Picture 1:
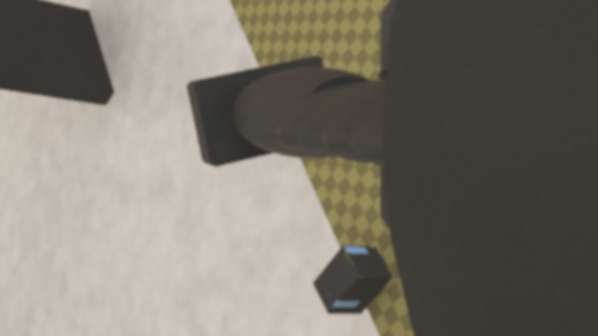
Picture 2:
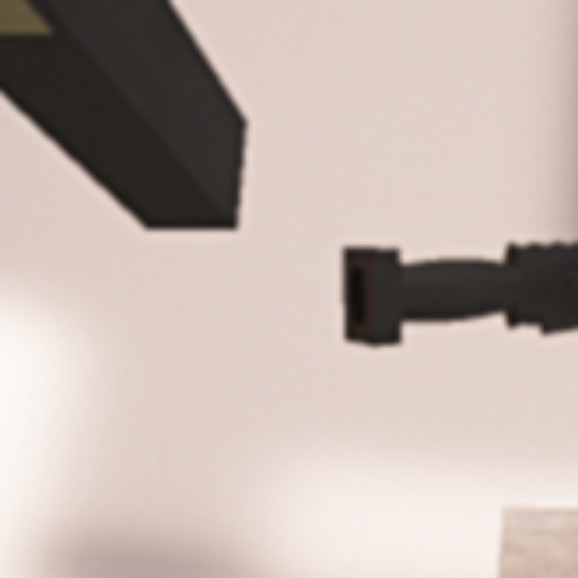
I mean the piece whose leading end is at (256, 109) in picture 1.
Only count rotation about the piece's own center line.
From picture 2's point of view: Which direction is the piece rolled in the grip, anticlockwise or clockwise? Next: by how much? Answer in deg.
clockwise, 11.9 degrees
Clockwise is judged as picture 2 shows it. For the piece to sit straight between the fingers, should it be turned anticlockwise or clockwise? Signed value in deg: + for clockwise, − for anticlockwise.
-11.9
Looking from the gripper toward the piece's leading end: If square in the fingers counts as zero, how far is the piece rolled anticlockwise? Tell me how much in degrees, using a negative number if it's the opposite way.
11.9
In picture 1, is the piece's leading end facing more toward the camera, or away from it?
away
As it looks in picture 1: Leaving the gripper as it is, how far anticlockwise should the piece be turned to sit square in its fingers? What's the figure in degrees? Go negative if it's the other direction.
-11.9
